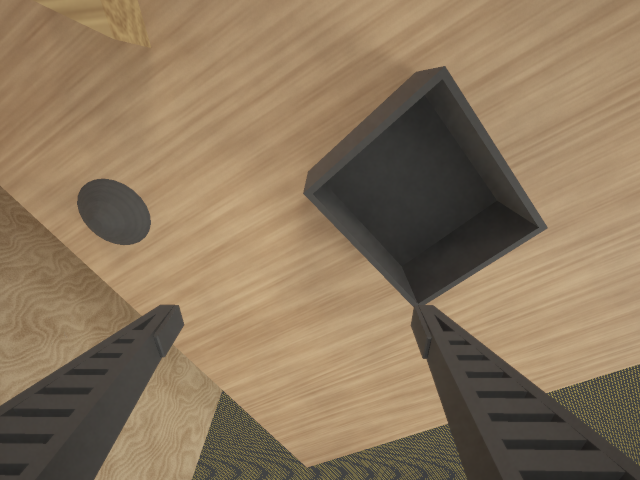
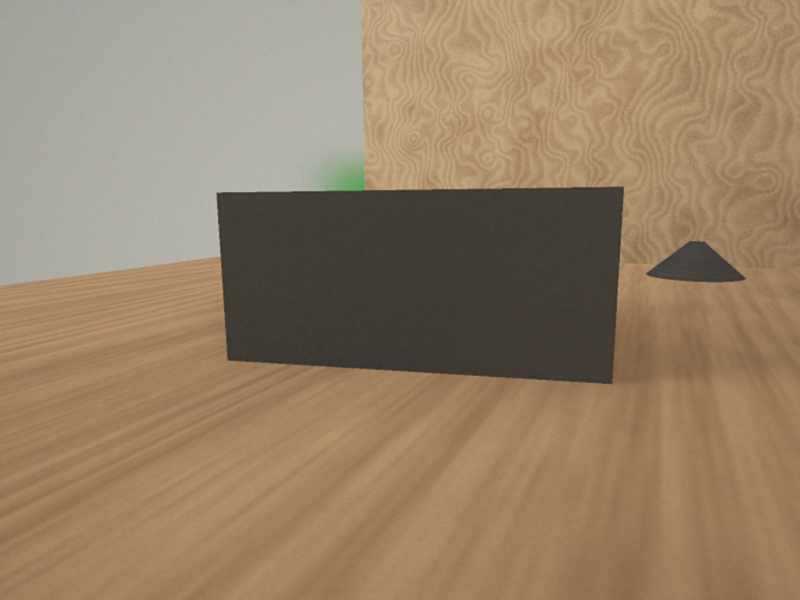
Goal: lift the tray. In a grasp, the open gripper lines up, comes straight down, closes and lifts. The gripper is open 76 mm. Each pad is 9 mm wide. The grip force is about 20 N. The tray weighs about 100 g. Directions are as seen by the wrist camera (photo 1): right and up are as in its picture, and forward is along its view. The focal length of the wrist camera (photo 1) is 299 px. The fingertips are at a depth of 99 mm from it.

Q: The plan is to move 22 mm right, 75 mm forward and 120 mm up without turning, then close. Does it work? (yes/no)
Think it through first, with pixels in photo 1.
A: Open fingertips: (279, 76) and (410, 74)
Their height above the table: 24 mm
Way in: a finger hits the tray at (427, 81).
Answer: no

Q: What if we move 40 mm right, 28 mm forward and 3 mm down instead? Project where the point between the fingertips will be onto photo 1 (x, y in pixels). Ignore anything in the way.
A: (395, 304)

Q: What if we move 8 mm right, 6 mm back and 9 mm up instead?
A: (319, 289)
